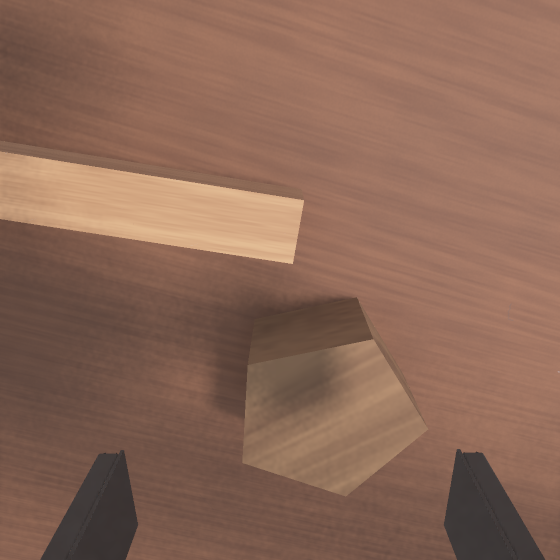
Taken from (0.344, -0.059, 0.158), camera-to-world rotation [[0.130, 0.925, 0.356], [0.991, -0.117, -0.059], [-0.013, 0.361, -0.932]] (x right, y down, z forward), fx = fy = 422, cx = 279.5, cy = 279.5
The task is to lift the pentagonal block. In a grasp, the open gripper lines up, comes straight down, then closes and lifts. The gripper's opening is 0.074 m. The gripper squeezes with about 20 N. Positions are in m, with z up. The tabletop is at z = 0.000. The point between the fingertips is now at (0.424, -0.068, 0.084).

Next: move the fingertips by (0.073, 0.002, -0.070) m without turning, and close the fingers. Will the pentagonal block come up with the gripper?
No.

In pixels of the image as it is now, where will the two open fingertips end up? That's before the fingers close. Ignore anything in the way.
(231, 481) and (396, 481)

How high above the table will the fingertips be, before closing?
0.014 m

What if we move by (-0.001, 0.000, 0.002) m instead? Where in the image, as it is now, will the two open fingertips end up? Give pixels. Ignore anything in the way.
(127, 491) and (452, 491)

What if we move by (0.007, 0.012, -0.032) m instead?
(209, 418) and (451, 417)

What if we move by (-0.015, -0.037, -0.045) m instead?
(55, 350) and (282, 349)
